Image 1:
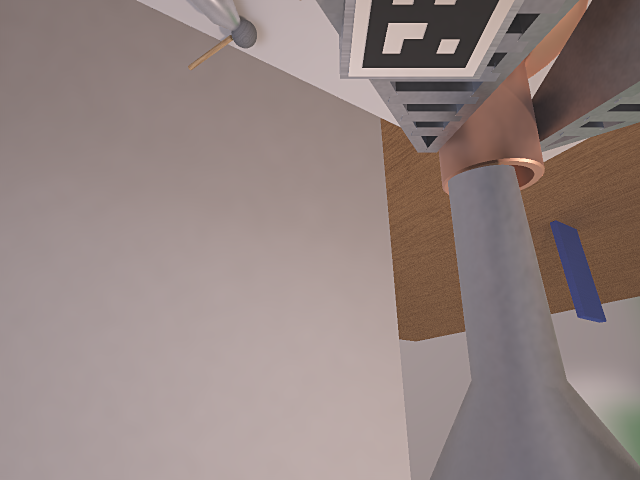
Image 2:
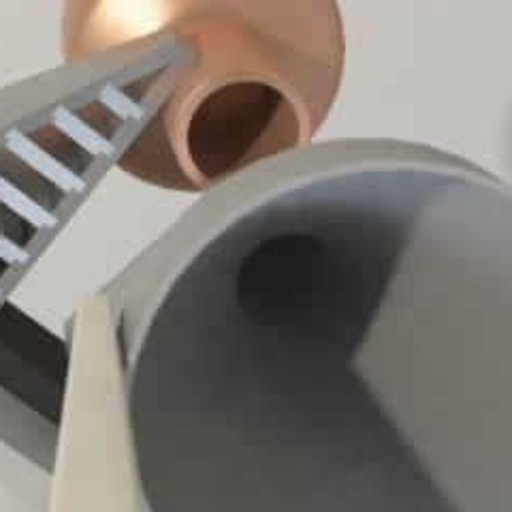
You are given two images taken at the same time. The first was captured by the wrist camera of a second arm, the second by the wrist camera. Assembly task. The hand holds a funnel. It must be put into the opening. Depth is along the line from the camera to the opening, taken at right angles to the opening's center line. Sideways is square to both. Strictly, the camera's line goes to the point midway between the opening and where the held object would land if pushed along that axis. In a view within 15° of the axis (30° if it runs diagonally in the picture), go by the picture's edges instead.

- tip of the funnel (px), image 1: (480,176)
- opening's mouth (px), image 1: (491,182)
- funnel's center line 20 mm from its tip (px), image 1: (499,283)
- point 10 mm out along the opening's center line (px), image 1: (497,227)
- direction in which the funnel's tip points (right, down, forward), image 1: [-0.10, -0.98, 0.17]
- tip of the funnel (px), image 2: (238,210)
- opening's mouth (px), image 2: (243,135)
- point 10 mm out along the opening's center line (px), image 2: (255,160)
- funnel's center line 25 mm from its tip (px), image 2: (272,259)
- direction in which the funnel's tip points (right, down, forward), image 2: [0.00, -0.26, 0.96]
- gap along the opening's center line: 3 mm
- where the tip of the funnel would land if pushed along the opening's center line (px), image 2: (235,203)
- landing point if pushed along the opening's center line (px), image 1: (478,164)
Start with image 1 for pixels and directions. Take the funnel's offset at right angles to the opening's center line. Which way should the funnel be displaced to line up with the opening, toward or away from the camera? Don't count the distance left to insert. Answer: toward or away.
away
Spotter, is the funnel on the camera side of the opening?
Yes
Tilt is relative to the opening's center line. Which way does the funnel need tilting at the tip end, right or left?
Right
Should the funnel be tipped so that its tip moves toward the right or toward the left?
Its tip should move toward the right.
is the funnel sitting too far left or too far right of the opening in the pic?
too far left
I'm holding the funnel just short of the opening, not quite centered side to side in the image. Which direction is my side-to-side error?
Leftward.
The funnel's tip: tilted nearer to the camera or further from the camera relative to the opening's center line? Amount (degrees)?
7.9 degrees nearer
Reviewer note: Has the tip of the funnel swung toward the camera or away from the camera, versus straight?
The tip has swung 7.9° toward the camera.
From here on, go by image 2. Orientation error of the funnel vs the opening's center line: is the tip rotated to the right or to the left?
left
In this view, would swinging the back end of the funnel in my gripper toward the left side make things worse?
No
